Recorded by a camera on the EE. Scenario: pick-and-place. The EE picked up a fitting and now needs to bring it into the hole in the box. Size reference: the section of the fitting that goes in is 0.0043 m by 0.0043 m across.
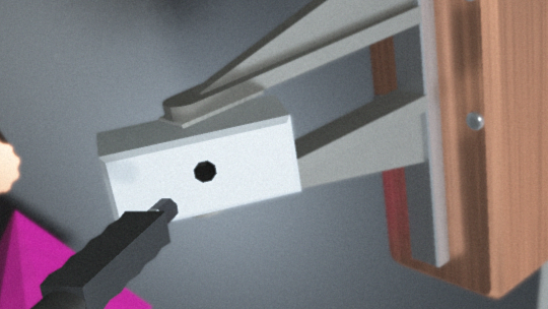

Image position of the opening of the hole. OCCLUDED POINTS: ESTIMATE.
(205, 171)

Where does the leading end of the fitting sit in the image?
(168, 208)

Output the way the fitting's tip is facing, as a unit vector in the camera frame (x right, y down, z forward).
[0.31, -0.39, 0.87]

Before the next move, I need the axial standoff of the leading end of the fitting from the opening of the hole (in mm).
11.3

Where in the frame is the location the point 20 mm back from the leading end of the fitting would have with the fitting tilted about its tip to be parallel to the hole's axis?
(180, 255)

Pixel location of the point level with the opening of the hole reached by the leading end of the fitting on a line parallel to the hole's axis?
(162, 185)

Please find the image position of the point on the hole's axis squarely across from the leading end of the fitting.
(213, 193)

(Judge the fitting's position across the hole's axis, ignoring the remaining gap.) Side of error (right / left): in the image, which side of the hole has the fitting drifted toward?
Left

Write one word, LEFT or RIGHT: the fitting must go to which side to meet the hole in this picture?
RIGHT

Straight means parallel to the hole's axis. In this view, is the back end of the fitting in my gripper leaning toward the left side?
Yes

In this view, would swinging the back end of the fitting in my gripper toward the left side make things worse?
Yes

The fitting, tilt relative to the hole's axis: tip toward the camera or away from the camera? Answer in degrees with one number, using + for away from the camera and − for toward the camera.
9

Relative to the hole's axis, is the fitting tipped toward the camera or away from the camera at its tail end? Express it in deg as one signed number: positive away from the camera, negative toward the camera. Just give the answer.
-9
